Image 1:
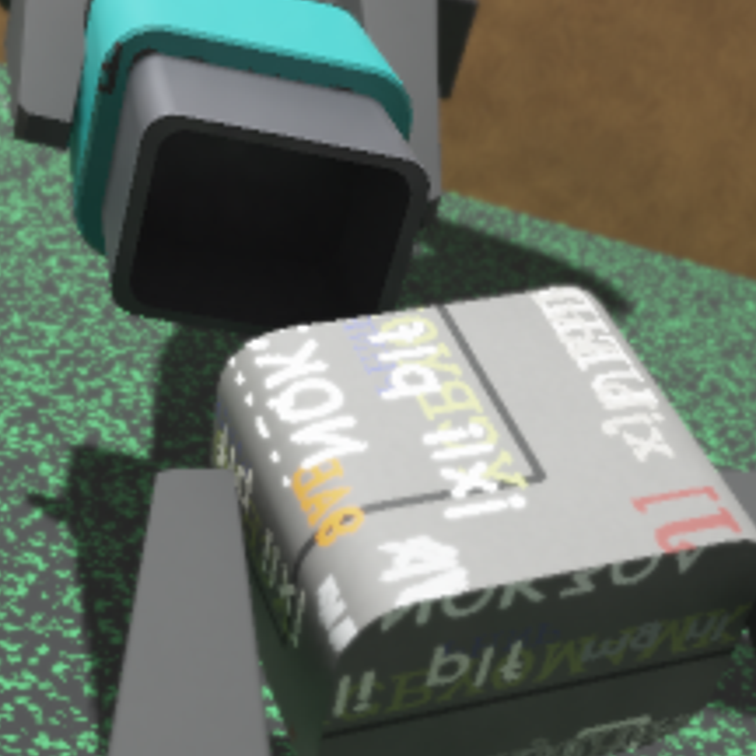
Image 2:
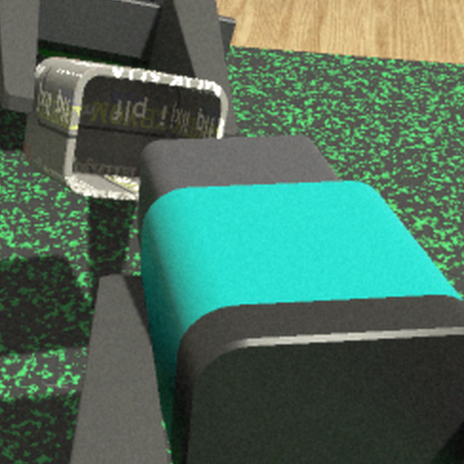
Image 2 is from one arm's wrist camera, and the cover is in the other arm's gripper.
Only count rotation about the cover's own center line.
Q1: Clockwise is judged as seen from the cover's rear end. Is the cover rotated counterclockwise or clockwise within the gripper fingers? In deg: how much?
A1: 2.0° clockwise
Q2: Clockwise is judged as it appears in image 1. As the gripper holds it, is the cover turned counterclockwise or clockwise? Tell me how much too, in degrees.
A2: 2.0° clockwise
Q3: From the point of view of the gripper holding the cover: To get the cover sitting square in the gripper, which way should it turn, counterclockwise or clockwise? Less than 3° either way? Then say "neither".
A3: neither
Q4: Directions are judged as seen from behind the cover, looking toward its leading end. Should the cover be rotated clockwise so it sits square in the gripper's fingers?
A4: no
